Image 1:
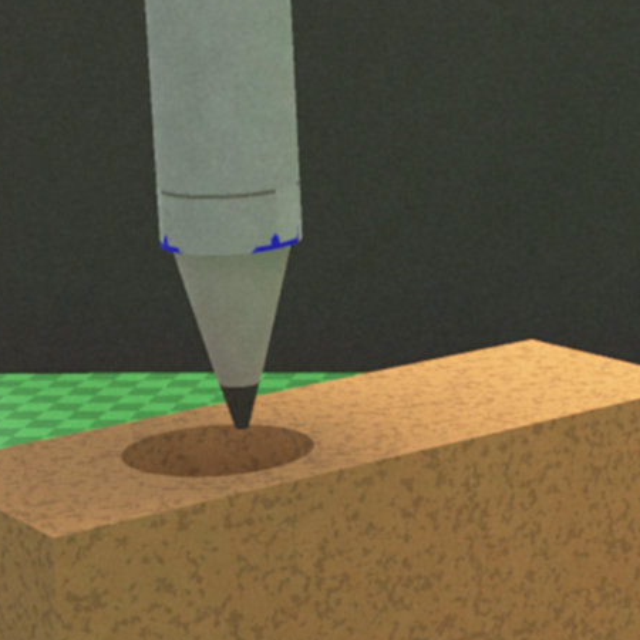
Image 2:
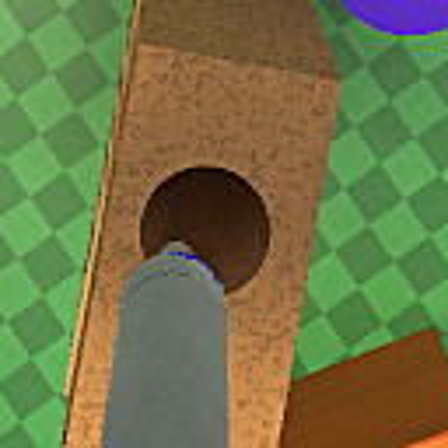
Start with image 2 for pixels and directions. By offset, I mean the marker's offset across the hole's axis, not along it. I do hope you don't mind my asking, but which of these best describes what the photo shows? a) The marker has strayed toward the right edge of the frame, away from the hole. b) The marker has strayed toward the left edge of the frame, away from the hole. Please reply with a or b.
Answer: b
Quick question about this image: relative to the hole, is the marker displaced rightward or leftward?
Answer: It's displaced leftward.
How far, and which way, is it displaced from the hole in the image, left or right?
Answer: 4 mm left
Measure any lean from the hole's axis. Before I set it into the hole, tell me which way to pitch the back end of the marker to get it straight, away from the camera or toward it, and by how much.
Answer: Away from the camera by 2°
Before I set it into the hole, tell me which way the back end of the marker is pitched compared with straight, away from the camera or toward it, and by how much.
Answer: Toward the camera by 2°
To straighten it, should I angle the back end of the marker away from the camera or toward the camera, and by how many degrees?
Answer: Away from the camera, 2 degrees
